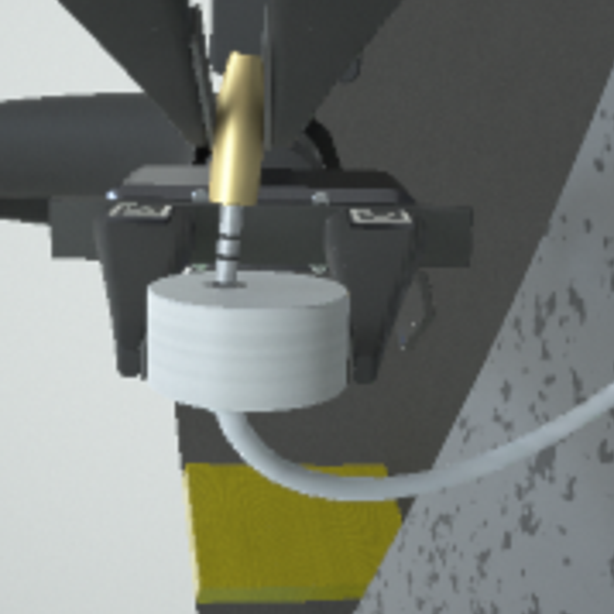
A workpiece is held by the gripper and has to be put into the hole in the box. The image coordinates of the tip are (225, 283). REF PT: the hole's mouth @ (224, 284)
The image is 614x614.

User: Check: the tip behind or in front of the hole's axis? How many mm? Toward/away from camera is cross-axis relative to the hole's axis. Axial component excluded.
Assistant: Can't tell exactly from this view: somewhere between 6.0 mm in front and 8.0 mm behind. A closer look or another angle would help.

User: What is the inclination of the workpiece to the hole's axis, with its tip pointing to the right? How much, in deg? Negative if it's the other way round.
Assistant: -4

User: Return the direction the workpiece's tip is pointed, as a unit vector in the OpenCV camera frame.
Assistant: [-0.10, 0.99, 0.05]

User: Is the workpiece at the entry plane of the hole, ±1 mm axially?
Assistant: Yes

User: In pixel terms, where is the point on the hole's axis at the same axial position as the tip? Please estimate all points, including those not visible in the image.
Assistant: (224, 283)

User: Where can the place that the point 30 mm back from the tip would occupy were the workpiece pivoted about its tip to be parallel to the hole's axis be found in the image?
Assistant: (228, 105)

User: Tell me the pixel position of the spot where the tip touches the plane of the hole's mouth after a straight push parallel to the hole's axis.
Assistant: (225, 284)

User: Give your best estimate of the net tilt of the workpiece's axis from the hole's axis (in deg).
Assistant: 4°

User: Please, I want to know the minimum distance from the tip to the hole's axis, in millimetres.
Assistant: 0.2 mm
